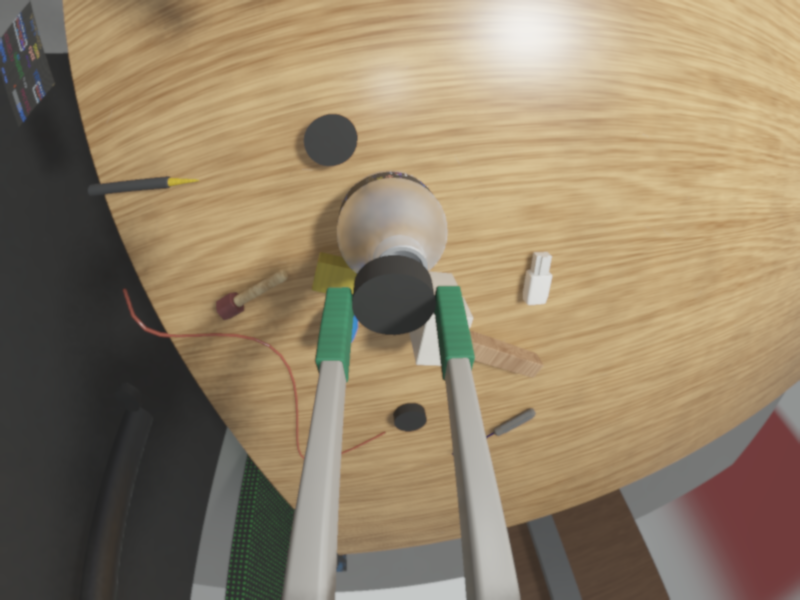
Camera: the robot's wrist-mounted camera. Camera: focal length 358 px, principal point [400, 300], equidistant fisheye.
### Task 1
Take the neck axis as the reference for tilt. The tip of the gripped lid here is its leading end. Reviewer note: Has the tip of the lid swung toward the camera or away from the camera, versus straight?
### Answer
The tip has swung 9° toward the camera.
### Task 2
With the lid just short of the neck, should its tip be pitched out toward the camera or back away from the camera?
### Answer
Back away from the camera
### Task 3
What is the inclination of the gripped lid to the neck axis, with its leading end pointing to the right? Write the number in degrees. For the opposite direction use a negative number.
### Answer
5
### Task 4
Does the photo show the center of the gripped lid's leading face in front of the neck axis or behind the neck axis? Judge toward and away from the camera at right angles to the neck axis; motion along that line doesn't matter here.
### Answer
In front
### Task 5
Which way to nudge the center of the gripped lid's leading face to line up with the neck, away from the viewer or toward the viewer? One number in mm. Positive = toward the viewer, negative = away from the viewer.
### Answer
-7.5
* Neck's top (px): [401, 271]
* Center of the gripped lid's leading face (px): [393, 286]
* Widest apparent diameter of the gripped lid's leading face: 79 px
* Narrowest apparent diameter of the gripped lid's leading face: 60 px
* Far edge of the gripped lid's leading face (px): [399, 314]
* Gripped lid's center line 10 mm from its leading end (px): [393, 304]
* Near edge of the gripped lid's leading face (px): [385, 255]
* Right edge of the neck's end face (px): [427, 266]
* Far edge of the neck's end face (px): [406, 293]
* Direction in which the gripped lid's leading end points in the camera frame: [-0.04, -0.67, 0.74]
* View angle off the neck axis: 28°
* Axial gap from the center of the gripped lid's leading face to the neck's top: 24.7 mm
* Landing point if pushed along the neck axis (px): [388, 259]
